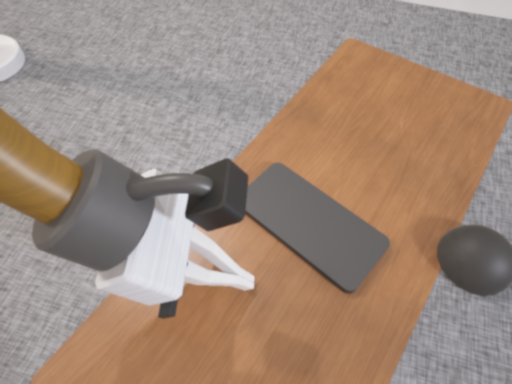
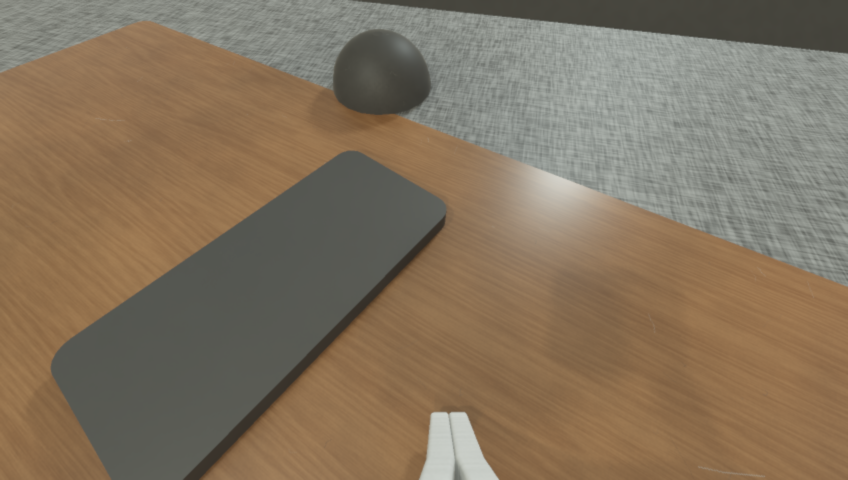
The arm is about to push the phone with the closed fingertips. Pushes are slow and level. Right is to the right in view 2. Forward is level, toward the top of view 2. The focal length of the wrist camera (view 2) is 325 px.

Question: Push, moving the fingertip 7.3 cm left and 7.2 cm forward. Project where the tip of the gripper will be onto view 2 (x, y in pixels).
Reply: (289, 256)

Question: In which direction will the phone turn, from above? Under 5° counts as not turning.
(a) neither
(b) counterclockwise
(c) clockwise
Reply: b
